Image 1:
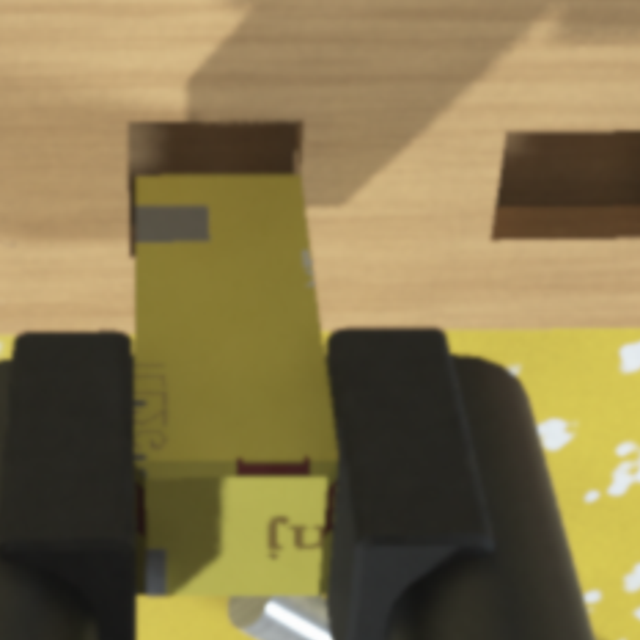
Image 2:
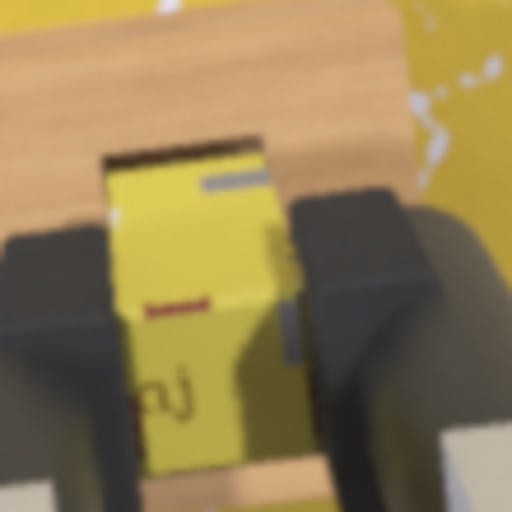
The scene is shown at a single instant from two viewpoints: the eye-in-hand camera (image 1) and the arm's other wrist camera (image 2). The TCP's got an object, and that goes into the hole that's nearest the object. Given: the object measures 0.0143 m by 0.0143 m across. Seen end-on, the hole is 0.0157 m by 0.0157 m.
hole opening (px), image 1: [214, 190]
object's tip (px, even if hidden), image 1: [216, 234]
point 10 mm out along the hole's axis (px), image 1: [218, 262]
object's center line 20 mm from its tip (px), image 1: [226, 394]
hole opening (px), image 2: [191, 222]
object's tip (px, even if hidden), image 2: [193, 234]
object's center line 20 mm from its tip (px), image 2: [209, 315]
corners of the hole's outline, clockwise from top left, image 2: [98, 155], [263, 133], [282, 288], [121, 309]
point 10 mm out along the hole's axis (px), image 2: [197, 258]
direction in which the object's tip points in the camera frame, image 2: [0.01, -0.22, 0.98]
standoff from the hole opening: 5.4 mm
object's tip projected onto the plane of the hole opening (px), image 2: [190, 215]
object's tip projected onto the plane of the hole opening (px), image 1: [214, 196]
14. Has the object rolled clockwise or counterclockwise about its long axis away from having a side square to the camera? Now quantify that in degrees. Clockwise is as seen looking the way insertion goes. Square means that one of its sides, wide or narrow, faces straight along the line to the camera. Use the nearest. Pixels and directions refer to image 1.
3.5° clockwise
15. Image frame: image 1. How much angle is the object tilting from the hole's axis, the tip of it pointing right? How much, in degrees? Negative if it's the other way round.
0.3
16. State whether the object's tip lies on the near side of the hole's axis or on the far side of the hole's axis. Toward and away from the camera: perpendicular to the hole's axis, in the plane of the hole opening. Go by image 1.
far side
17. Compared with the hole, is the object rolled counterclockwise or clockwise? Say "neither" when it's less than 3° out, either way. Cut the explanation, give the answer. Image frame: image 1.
neither
